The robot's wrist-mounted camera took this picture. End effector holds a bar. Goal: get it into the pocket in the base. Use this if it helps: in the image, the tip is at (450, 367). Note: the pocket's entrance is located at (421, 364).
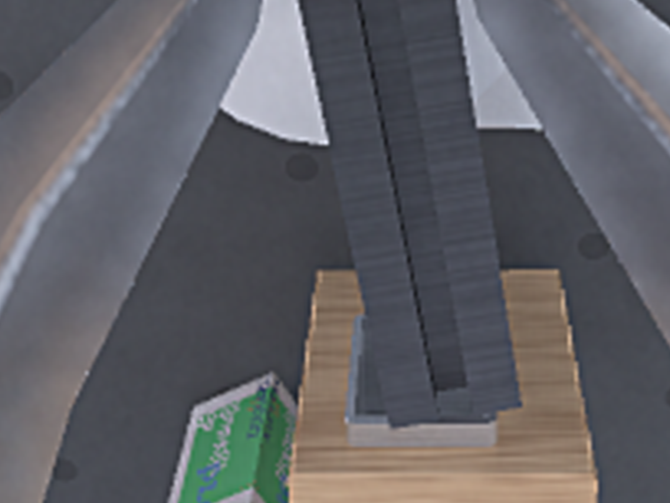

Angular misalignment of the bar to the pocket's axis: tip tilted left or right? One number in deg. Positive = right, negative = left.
8
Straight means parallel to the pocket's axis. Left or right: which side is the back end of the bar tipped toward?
Left
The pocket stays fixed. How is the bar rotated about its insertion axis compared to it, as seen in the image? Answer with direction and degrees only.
counterclockwise 4 degrees
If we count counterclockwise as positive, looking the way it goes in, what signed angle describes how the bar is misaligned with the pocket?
4°
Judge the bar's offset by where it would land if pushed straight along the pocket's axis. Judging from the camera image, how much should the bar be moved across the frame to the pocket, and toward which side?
4.5 mm toward the left
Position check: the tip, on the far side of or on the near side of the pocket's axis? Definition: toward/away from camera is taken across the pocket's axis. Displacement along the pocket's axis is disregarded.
Near side
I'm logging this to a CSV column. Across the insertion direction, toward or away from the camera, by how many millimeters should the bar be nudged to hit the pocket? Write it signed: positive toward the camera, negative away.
-3.3
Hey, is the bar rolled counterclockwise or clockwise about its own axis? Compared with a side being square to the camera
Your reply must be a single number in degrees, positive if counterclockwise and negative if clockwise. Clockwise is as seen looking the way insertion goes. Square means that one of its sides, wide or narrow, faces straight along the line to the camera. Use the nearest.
-3
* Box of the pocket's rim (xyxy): [353, 318, 489, 416]
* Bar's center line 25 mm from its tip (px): (425, 237)
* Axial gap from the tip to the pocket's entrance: 2.5 mm
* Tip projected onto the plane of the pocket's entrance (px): (450, 380)
